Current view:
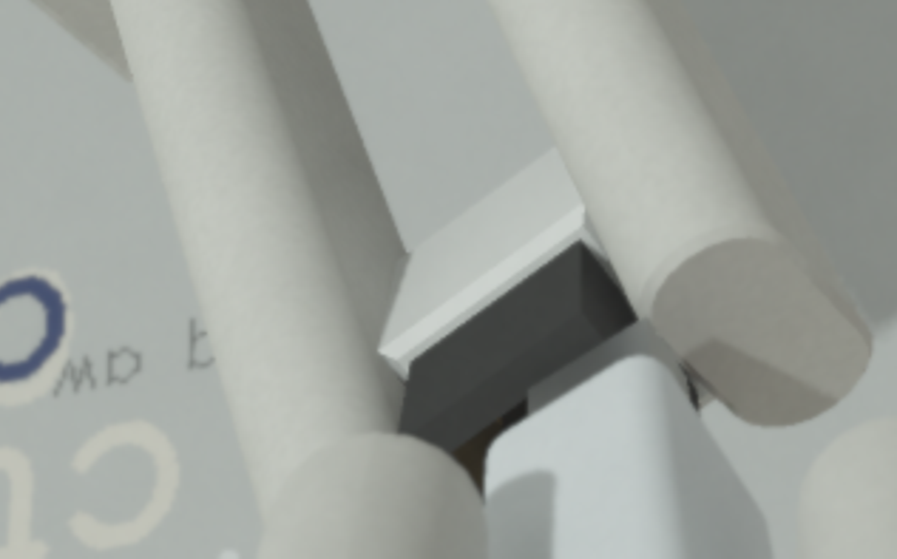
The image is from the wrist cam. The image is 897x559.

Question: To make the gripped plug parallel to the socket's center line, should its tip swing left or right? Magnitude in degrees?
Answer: Right, 1°

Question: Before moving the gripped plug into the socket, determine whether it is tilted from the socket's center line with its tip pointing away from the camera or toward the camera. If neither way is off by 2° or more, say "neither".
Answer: neither

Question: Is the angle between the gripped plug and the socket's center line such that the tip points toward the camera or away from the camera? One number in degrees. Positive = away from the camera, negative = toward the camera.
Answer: -1

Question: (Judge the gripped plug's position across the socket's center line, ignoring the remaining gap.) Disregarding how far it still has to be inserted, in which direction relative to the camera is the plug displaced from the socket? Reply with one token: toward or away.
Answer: toward

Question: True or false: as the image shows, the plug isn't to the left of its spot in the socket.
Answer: True

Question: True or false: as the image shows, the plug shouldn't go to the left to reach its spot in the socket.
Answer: False

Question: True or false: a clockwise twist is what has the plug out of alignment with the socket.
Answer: True

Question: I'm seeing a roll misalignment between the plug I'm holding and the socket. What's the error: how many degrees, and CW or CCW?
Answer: 4° CW
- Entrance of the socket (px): x=552, y=460
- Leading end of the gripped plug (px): x=620, y=401
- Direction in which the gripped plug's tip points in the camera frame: [-0.09, -0.13, 0.99]

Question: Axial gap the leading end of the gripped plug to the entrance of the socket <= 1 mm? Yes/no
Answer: Yes
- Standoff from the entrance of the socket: 0.5 mm
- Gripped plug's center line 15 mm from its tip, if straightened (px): x=626, y=513
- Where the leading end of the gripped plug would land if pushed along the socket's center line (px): x=620, y=398
